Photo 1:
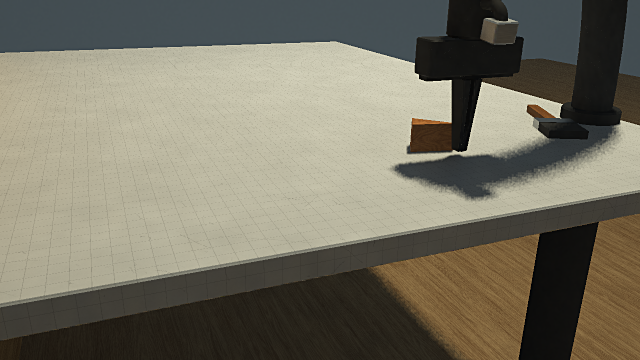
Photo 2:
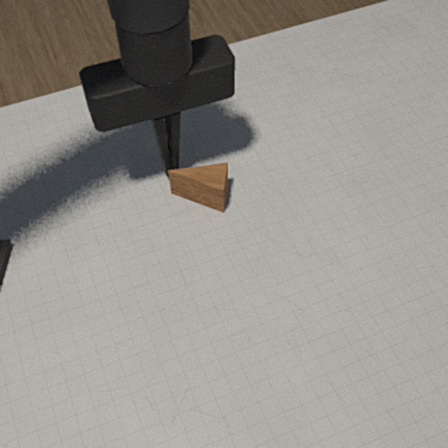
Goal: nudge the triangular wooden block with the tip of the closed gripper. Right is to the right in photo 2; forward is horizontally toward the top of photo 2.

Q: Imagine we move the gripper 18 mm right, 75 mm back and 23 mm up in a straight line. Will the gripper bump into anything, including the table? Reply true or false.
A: true
